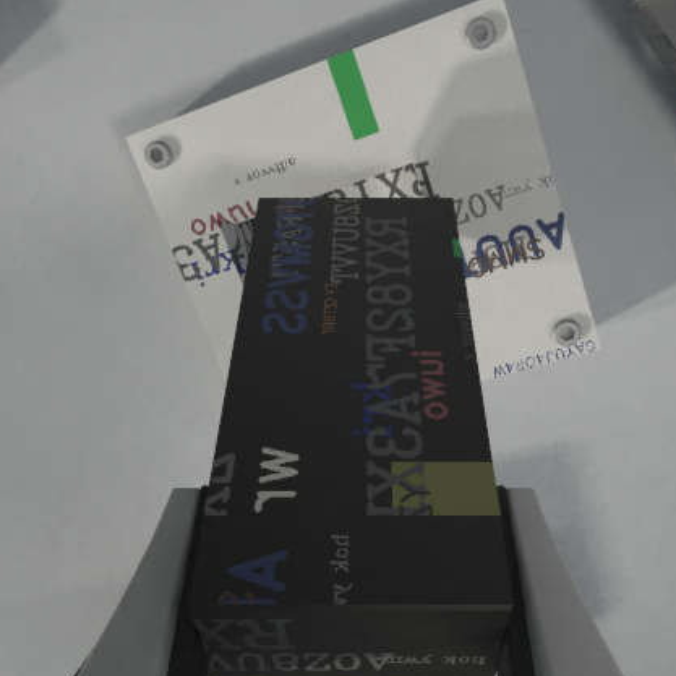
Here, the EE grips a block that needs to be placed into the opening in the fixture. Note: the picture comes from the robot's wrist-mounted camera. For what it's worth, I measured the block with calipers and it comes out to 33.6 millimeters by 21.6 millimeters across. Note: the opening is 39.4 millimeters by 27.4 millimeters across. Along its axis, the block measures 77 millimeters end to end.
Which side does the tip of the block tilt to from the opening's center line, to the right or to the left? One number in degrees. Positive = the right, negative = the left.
-8
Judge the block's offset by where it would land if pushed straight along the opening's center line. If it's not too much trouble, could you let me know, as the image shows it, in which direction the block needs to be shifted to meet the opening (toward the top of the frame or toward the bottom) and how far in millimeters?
Toward the bottom of the frame, 5.8 mm
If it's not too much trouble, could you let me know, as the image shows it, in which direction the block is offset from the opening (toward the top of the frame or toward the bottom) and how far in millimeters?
Toward the top of the frame, 5.8 mm
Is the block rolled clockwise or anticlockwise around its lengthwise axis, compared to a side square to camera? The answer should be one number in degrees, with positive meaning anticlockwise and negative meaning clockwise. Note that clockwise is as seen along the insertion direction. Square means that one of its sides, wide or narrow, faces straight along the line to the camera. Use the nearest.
1
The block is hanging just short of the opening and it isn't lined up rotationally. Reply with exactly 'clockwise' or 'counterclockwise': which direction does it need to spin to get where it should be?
counterclockwise
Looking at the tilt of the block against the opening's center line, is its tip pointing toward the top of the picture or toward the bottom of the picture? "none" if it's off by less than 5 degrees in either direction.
Up
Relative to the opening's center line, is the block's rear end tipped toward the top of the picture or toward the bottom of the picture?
Down
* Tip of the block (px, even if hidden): (356, 246)
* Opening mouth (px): (340, 260)
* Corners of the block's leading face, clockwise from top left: (261, 198), (450, 198), (442, 290), (271, 290)
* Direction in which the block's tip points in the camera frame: [0.00, -0.69, 0.73]
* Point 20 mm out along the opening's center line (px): (321, 283)
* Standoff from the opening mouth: 14.8 mm
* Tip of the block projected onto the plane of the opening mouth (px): (367, 232)
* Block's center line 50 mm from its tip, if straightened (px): (292, 322)
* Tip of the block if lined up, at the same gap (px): (327, 276)
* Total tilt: 27 degrees
